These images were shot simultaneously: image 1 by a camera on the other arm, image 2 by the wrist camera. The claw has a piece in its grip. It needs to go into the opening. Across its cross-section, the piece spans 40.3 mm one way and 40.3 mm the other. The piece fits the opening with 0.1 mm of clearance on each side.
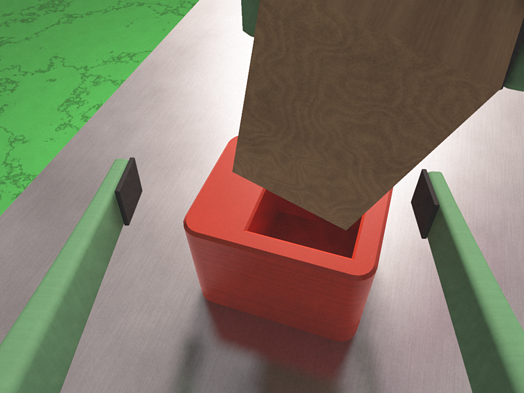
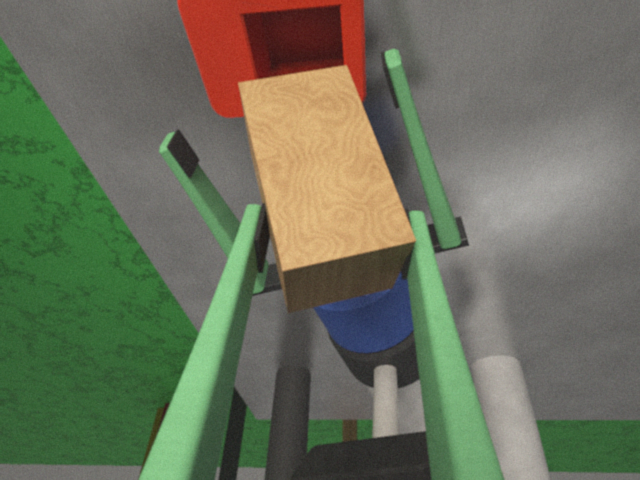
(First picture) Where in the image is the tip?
(313, 151)
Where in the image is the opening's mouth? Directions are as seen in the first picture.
(311, 203)
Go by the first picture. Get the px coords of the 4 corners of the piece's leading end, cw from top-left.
(285, 81), (388, 132), (346, 230), (232, 171)
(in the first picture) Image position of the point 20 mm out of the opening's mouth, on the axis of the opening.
(314, 167)
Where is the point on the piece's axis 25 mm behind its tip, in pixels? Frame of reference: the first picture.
(335, 110)
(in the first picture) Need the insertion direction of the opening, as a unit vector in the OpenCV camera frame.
[0.03, 0.65, 0.76]
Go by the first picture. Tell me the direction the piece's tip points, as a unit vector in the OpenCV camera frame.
[-0.13, 0.36, 0.92]
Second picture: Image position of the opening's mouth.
(297, 58)
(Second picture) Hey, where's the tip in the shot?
(294, 113)
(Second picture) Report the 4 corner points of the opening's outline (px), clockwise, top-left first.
(242, 16), (340, 6), (346, 96), (262, 102)
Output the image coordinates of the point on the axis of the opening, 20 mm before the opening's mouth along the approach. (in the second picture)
(294, 82)
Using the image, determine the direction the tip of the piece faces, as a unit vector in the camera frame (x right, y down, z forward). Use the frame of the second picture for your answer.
[-0.25, -0.87, 0.43]
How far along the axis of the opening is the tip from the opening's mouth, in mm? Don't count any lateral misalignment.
33.4 mm
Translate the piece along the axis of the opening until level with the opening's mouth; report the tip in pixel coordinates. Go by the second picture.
(300, 70)
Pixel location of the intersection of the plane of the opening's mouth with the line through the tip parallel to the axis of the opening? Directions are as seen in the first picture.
(308, 213)
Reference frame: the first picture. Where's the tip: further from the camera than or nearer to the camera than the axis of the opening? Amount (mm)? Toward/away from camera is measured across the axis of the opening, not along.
nearer, 5.6 mm
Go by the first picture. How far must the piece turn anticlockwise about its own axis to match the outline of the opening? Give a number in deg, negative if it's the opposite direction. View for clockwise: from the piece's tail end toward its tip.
6
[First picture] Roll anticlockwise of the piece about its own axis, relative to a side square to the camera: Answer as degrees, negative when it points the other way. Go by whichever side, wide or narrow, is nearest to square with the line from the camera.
1
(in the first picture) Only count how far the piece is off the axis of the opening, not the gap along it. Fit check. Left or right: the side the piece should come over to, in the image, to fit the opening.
Right
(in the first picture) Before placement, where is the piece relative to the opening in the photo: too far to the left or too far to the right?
It's too far to the left.
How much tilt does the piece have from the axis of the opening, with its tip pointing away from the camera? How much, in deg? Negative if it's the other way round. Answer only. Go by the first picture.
18
